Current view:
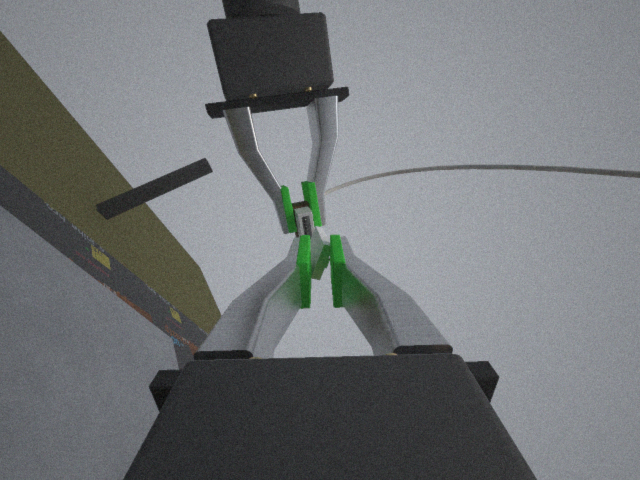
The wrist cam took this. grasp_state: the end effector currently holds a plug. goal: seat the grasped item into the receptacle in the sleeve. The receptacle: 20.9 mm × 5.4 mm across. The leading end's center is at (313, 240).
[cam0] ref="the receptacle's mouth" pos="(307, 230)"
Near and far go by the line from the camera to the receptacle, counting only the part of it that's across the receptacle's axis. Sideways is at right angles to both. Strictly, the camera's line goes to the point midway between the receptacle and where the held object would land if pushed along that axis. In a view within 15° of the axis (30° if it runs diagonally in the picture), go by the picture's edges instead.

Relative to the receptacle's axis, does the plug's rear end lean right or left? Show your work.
Leading end at (313, 240)
20 mm back along its center line: (319, 254)
If it were straight, that would be at (321, 254)
The difference has a component of 2.8 px left
At about 1.71 px/mm, that's 2.8 / 1.71 = 1.6 mm
Its rear end leans asin(1.6 / 20) = 5° that way, so its leading end points right
Final answer: left
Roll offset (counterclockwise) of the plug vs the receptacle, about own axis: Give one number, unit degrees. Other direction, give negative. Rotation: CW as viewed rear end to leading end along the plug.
-27
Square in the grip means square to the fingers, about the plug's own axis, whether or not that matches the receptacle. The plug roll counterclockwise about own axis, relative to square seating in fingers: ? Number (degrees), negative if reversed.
-21
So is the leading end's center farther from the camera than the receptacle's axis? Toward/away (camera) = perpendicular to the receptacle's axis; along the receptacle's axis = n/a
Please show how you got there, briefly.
Leading end at (313, 240), receptacle at (307, 230)
Gap along the axis ≈ 11.7 mm
Pushed straight in, it lands at (309, 234)
Its miss has a component of 4.4 px farther from the camera
Scale that way ≈ 1.32 px/mm
Offset = 4.4 / 1.32 = 3.3 mm
Final answer: yes
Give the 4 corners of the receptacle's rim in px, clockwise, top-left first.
(301, 217), (309, 215), (313, 243), (305, 244)
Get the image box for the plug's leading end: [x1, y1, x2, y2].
[305, 225, 322, 255]
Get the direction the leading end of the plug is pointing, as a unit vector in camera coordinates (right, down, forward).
[-0.17, -0.41, 0.90]
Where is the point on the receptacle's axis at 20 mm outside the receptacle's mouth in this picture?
(314, 242)
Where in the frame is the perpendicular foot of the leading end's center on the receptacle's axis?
(311, 236)
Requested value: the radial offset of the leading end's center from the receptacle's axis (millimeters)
3.3 mm
